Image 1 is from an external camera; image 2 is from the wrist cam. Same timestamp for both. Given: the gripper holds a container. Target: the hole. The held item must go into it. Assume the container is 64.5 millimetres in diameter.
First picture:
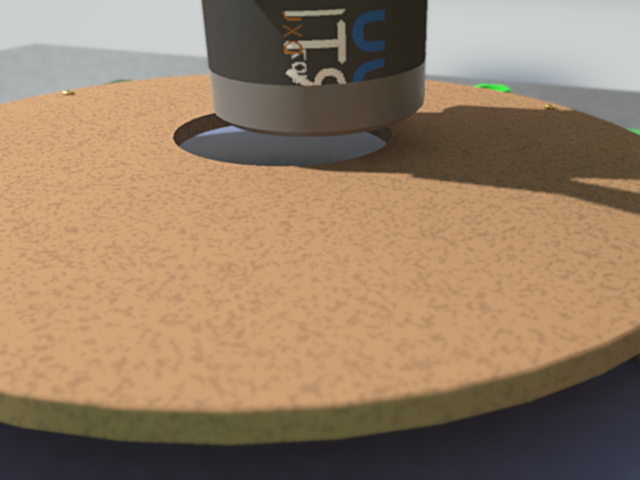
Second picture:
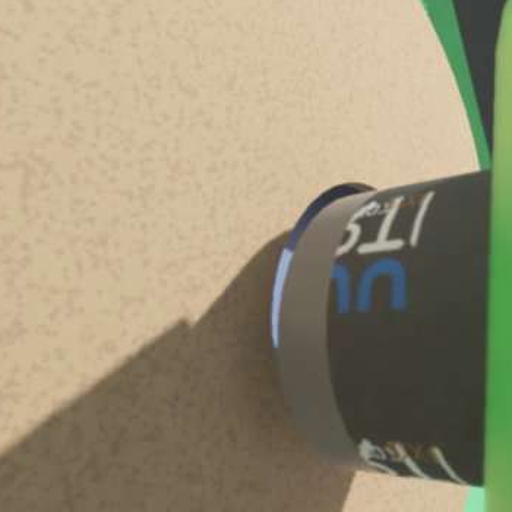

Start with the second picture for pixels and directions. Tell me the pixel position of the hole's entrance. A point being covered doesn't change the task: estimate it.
[363, 301]
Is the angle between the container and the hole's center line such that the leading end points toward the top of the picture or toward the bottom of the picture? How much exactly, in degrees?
down, 3°
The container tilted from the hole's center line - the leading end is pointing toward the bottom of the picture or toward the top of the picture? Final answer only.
down
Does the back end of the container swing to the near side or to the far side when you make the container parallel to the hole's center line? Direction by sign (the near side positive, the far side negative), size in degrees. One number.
0
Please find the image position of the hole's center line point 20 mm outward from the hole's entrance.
[423, 300]
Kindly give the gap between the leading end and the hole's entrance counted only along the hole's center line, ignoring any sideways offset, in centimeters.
1.0 cm
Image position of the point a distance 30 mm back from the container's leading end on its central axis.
[472, 315]
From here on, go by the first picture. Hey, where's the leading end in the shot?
[318, 106]
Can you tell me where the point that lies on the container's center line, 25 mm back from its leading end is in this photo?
[315, 22]
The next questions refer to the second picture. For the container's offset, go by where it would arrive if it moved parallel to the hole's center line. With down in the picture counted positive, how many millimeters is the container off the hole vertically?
5 mm
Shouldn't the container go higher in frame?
Yes
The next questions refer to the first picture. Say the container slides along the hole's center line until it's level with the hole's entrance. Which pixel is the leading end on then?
[318, 137]
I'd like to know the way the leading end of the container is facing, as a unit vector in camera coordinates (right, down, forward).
[0.04, 0.89, 0.45]
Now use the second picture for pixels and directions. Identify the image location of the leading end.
[365, 320]
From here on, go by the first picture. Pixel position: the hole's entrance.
[283, 131]
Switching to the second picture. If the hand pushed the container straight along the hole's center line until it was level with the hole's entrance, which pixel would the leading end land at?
[334, 320]
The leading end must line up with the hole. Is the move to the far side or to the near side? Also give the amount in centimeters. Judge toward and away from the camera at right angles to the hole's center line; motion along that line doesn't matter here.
far side, 1.3 cm
